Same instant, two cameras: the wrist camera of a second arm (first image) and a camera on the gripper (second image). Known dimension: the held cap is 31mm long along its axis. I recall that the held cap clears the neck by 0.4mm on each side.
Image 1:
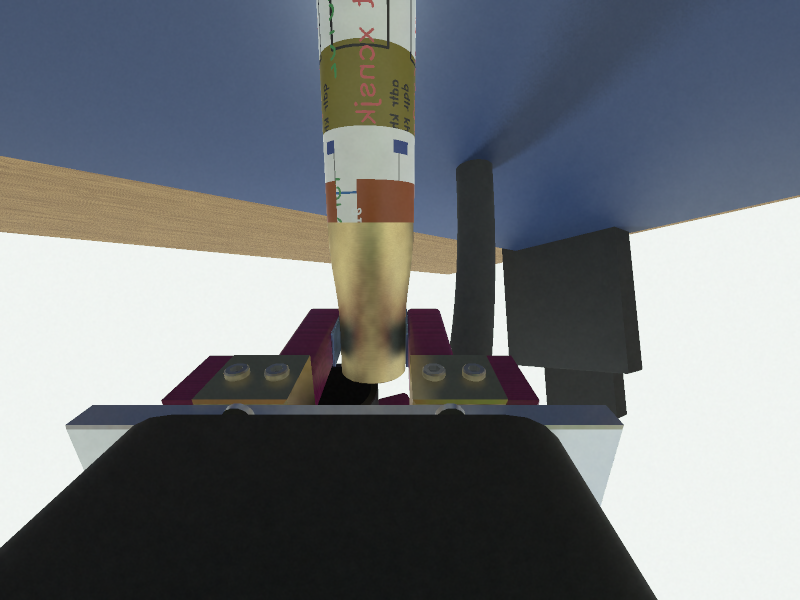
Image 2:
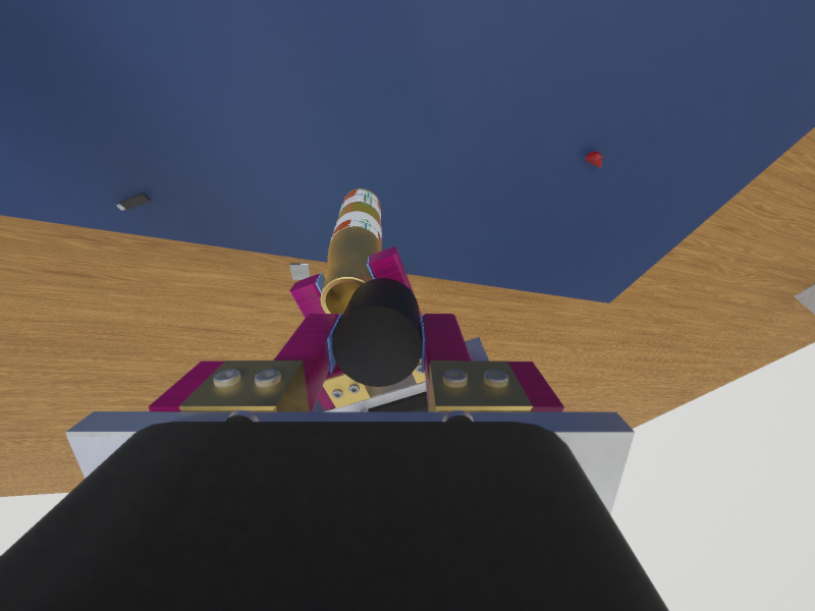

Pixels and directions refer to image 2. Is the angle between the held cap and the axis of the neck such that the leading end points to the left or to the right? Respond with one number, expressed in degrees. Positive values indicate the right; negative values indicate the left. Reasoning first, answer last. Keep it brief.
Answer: Leading end at (383, 311)
30 mm back along its center line: (377, 347)
If it were straight, that would be at (385, 365)
The difference has a component of 9.5 px to the left
At about 3.28 px/mm, that's 9.5 / 3.28 = 2.9 mm
Its tail end leans asin(2.9 / 30) = 6° that way, so its leading end points to the right
=> 6
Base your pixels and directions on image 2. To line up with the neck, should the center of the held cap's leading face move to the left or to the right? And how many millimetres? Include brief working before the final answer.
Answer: Leading end at (383, 311), neck at (348, 302)
Gap along the axis ≈ 3.2 mm
Pushed straight on, it lands at (383, 307)
Its miss has a component of 35.0 px to the right
Scale that way ≈ 2.59 px/mm
Offset = 35.0 / 2.59 = 13.5 mm
=> 13.5 mm left
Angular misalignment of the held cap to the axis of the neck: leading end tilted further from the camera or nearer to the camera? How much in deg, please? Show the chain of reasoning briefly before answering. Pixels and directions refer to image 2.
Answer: If it were straight, the held cap would be seen about 34° from end-on
It's seen about 21° from end-on
Its tail end leans 34 - 21 = 13° nearer to the camera, so its leading end points further from the camera
=> 13° further
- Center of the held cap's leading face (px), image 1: (336, 388)
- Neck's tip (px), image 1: (373, 369)
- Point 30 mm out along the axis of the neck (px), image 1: (375, 446)
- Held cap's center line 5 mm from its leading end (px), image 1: (337, 400)
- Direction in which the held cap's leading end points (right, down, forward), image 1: [0.00, -0.90, -0.44]
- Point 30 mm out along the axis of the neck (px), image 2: (341, 353)
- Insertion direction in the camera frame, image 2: [-0.08, -0.54, 0.84]
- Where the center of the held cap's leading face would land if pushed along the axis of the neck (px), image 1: (336, 379)
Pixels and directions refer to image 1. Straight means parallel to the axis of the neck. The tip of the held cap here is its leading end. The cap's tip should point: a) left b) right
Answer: b
